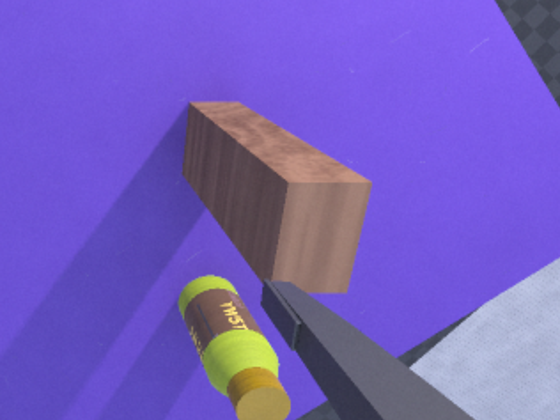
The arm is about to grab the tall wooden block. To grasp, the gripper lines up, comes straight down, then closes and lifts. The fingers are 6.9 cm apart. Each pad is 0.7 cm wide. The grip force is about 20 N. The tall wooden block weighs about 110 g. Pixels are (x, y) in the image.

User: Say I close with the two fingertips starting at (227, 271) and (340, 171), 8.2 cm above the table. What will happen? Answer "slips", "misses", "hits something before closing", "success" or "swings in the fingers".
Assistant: slips
